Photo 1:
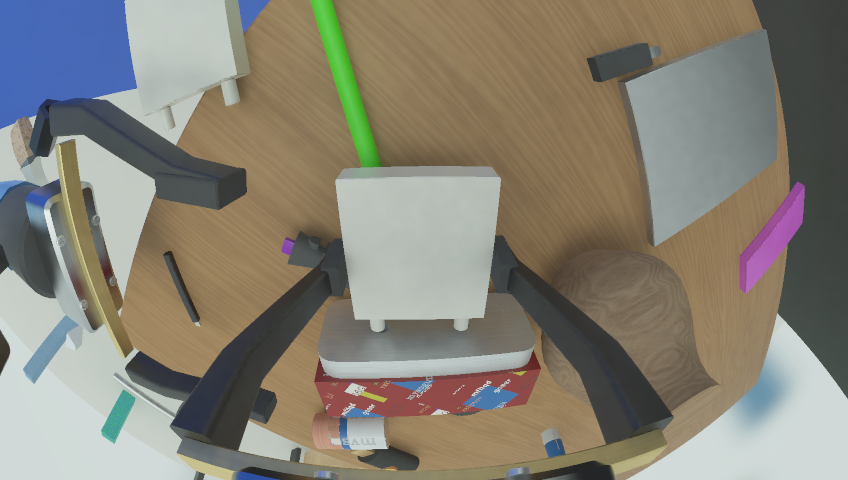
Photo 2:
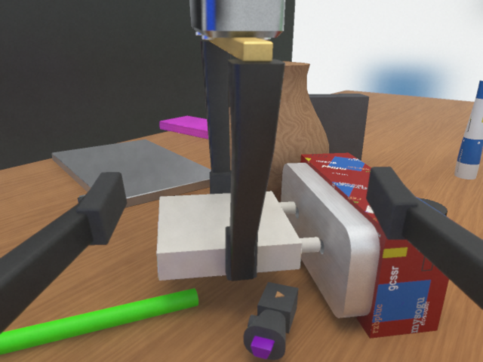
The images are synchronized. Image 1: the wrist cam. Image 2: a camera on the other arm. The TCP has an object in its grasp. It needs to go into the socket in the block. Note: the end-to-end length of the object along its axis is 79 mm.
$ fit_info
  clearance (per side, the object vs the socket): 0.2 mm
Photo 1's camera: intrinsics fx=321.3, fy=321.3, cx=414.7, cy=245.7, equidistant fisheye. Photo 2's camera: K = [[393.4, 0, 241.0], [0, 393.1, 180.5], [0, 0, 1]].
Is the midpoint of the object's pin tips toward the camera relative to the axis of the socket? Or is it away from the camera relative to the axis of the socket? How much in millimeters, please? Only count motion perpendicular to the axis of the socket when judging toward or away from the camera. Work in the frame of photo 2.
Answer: 3.2 mm toward
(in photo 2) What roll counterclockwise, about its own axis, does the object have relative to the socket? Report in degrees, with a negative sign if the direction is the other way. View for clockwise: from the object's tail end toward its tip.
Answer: -3
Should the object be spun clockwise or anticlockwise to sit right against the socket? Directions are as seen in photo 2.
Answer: anticlockwise
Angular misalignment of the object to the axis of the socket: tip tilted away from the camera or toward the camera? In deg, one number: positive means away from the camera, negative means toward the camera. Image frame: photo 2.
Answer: 0
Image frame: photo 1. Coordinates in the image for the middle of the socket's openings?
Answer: [422, 325]
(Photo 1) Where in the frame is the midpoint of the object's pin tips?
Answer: [419, 327]
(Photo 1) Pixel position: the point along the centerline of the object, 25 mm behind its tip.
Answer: [419, 287]
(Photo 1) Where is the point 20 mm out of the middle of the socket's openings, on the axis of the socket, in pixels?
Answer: [422, 295]
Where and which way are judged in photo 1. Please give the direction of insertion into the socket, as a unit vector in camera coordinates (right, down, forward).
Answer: [0.01, 0.87, 0.50]
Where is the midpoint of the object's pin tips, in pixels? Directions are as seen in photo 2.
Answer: [305, 224]
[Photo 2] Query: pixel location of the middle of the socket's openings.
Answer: [308, 228]
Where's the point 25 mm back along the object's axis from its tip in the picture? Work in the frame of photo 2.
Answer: [261, 227]
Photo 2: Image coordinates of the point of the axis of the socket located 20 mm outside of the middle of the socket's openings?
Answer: [273, 230]
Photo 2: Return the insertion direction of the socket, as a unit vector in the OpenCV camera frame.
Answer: [0.99, -0.04, 0.16]
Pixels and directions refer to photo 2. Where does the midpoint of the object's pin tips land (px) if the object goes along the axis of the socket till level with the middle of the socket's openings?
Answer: [309, 224]
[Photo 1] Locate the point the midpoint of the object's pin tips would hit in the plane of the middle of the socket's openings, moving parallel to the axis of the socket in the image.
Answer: [419, 330]
